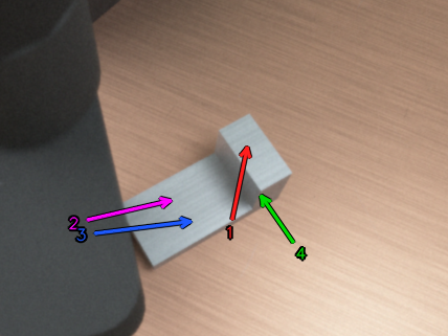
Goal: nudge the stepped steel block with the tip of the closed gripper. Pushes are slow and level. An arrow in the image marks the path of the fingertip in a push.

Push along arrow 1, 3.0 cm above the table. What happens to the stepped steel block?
It slides, and turns counterclockwise by about 30° (seen from above).

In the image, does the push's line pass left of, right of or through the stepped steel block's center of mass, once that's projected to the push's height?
Right of it
